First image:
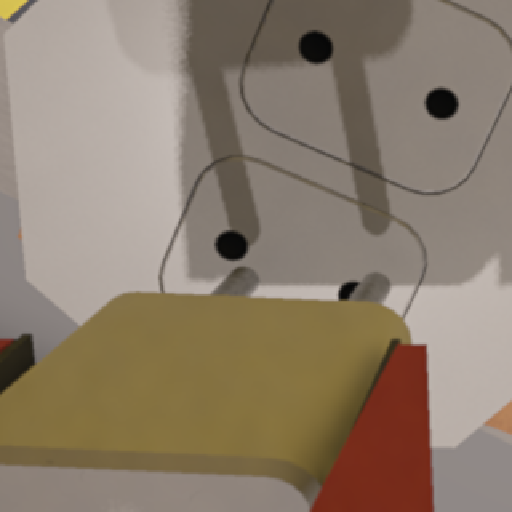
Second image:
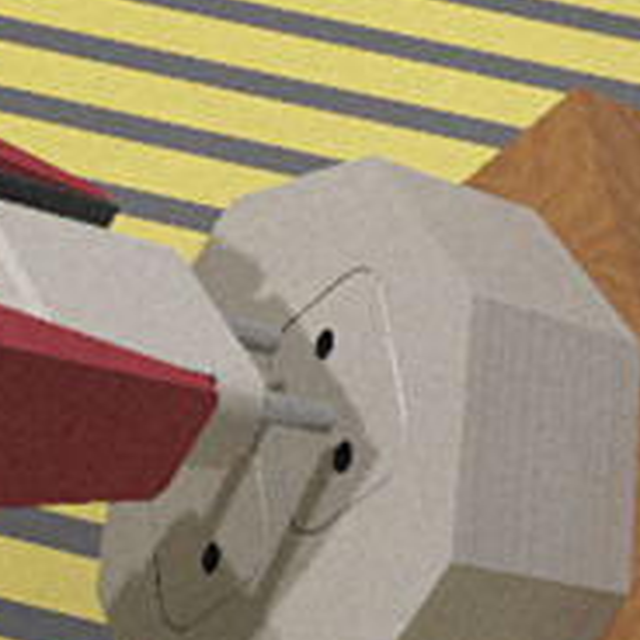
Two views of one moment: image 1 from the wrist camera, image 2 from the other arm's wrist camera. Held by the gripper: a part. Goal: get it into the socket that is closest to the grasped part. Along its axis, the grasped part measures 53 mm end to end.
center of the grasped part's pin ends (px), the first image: (311, 281)
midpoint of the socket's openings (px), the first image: (293, 271)
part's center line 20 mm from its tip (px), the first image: (256, 352)
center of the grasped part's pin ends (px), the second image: (301, 380)
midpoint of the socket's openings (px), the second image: (333, 399)
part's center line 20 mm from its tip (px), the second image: (190, 354)
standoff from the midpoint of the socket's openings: 3.9 mm
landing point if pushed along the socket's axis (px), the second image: (323, 385)
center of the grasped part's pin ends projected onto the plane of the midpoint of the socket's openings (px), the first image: (319, 270)

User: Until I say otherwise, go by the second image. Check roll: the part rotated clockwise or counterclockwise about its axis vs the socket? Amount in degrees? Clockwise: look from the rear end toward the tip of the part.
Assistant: 24° counterclockwise

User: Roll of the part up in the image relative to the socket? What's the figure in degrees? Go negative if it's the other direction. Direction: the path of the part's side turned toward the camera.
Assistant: 24

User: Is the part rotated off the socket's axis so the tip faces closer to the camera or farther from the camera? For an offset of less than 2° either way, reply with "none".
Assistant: farther

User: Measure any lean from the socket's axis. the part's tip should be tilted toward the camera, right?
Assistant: yes

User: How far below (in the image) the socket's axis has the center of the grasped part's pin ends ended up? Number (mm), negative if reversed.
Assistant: -1.6

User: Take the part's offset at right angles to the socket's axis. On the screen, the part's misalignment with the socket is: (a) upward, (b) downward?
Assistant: (a) upward

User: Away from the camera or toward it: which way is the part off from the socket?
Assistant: away

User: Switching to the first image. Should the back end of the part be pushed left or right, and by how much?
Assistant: Right, 4°

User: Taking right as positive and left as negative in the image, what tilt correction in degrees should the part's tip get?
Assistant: -4°
